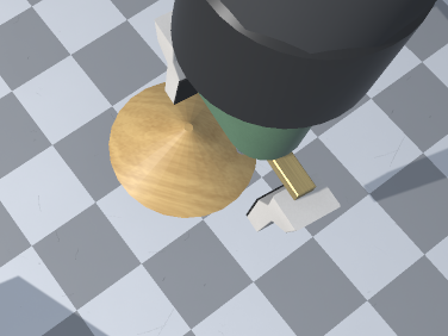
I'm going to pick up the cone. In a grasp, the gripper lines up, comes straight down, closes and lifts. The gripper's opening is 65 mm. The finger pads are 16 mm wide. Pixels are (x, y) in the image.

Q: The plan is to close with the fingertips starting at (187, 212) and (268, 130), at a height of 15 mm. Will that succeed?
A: No.
